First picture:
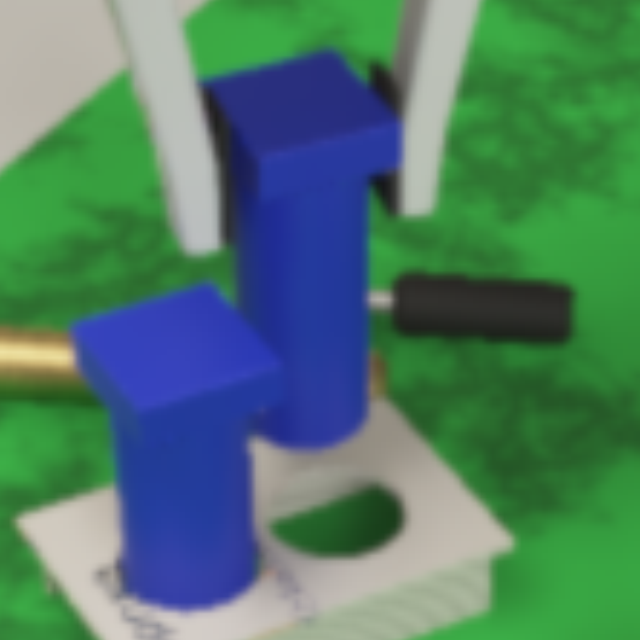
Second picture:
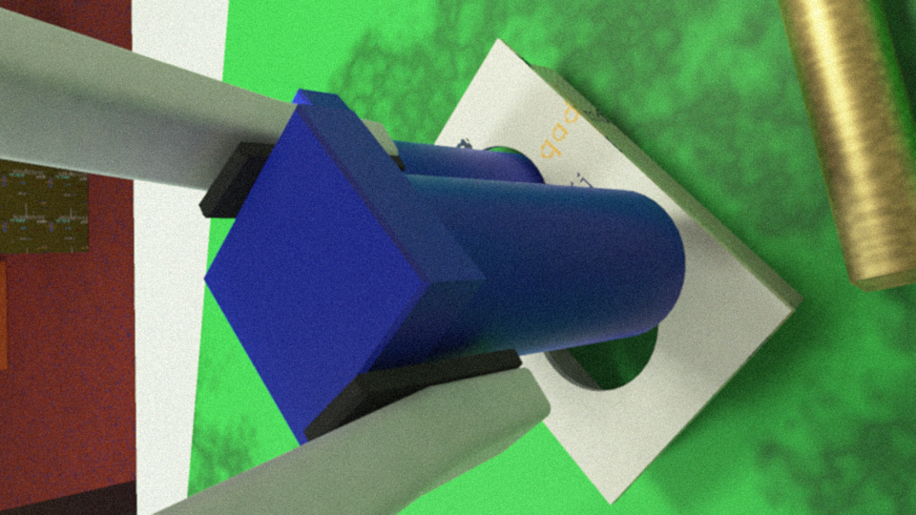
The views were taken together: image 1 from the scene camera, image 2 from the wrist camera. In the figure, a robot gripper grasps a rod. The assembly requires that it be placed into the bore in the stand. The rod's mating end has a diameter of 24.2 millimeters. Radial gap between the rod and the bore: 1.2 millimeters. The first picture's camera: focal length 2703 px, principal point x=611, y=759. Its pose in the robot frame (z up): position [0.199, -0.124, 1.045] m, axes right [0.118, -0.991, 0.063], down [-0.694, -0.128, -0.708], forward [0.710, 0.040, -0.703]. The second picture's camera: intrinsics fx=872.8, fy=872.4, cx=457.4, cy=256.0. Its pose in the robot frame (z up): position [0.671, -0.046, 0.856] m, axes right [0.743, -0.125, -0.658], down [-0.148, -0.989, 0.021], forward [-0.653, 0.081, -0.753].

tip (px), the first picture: x=304, y=410
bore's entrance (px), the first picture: x=336, y=512
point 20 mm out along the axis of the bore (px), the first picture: x=335, y=426
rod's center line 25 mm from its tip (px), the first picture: x=301, y=299
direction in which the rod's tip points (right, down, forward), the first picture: [-0.06, 0.71, 0.70]
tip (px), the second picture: x=617, y=263
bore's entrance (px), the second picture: x=593, y=318
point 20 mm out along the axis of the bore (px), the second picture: x=528, y=327
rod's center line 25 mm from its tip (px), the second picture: x=526, y=268
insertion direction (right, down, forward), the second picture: [0.66, -0.02, 0.75]
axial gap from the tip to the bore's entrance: 12 mm
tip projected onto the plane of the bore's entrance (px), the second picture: x=653, y=261
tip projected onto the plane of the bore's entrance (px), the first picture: x=305, y=460
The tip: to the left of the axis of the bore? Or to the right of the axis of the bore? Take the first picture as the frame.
left
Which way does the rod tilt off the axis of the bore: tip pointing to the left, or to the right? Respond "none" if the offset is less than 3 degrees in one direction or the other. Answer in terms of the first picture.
none
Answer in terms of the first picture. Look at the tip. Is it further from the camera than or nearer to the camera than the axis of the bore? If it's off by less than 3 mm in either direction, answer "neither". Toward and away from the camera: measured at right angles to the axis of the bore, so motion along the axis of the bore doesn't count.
further
